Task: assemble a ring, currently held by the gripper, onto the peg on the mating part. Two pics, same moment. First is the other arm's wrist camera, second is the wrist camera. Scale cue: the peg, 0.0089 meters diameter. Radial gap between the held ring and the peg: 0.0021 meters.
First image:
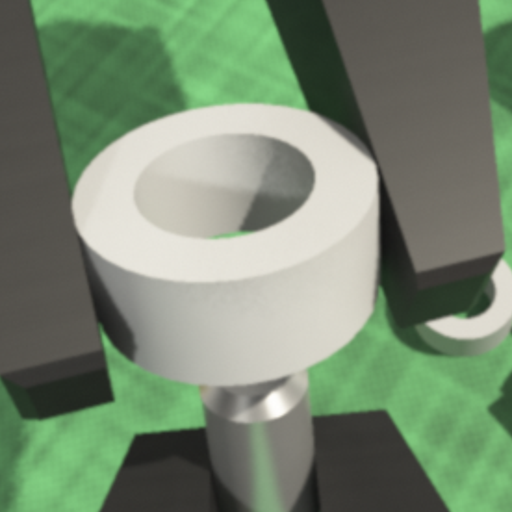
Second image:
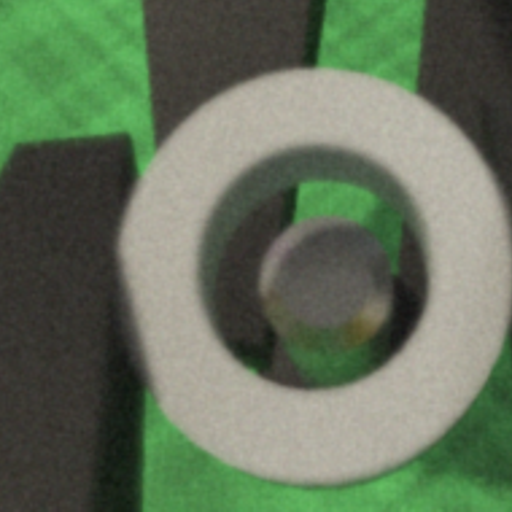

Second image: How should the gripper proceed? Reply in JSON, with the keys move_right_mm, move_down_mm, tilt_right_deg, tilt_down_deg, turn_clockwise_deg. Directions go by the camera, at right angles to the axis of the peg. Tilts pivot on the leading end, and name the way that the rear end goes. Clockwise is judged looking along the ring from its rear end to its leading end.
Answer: {"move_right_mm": -0.1, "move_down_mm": -1.8, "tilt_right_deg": 0, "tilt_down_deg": 0, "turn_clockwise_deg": 0}
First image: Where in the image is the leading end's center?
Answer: [238, 284]
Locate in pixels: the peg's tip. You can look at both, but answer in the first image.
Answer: [251, 367]
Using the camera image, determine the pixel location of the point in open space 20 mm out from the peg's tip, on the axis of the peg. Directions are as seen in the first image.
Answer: [225, 160]
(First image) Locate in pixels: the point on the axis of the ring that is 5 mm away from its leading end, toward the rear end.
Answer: [231, 233]
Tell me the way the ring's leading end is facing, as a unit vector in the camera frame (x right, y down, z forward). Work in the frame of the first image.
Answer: [0.08, 0.82, 0.57]
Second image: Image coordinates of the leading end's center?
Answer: [322, 290]
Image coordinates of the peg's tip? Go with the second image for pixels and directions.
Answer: [325, 279]
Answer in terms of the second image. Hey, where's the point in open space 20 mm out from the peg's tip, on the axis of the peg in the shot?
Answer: [309, 218]
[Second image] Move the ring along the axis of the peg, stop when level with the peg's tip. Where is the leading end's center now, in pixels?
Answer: [327, 308]
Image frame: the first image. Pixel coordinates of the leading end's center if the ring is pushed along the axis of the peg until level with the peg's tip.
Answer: [246, 352]
